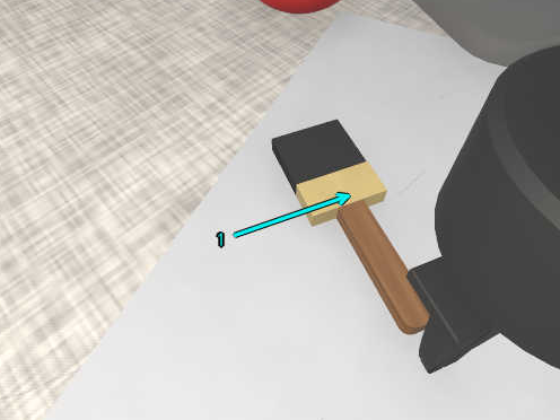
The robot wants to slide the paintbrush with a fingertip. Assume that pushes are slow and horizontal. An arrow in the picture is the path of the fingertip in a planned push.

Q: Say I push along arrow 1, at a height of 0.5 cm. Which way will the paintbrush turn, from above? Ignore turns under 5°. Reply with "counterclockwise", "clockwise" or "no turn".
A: no turn

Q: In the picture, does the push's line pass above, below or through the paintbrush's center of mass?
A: Through it

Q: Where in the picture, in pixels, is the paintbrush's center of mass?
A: [342, 197]

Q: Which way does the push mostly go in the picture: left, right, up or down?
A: right

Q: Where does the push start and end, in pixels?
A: From [235, 235] to [347, 196]
